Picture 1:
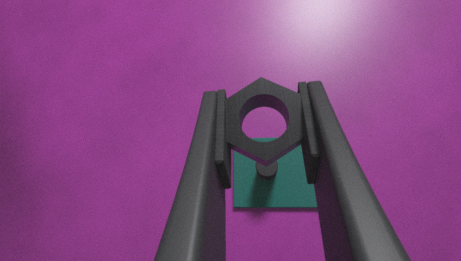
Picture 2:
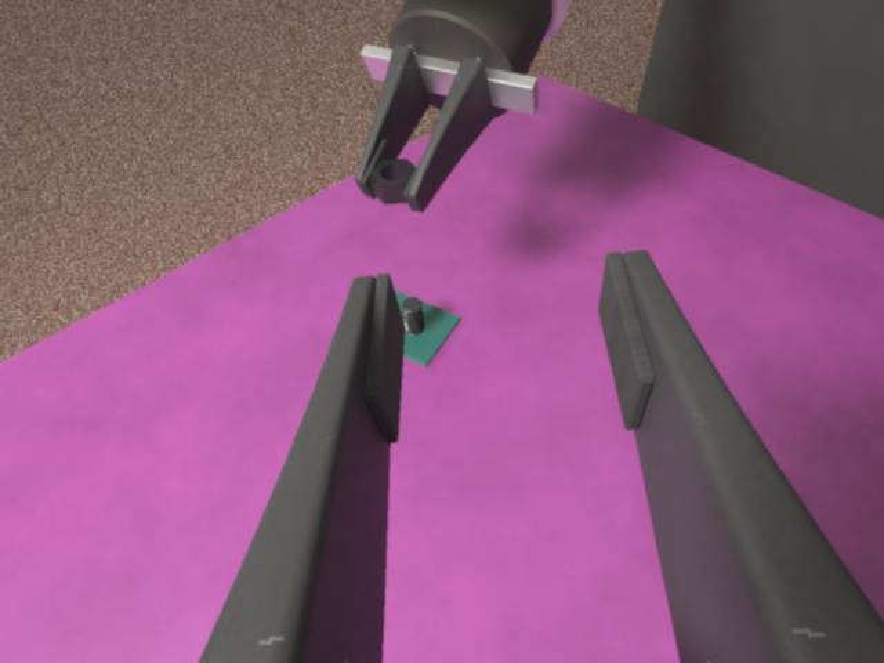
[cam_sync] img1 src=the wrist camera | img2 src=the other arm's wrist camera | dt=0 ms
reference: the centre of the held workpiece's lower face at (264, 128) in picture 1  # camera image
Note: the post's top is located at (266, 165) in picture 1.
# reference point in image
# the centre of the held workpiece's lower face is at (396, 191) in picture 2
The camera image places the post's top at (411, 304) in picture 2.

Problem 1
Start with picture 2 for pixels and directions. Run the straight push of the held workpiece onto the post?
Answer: Yes. It's lined up and straight, so slide it straight on.
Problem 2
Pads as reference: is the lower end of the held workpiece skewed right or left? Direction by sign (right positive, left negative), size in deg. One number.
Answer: 1
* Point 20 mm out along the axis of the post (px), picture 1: (266, 159)
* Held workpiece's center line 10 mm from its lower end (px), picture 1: (263, 117)
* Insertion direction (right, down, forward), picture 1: [0.13, 0.24, 0.96]
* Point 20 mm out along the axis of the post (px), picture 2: (408, 279)
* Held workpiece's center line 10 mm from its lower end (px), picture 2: (394, 172)
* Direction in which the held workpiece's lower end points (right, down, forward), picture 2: [0.06, 0.62, 0.78]
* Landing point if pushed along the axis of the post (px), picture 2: (412, 303)
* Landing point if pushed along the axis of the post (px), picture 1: (266, 165)
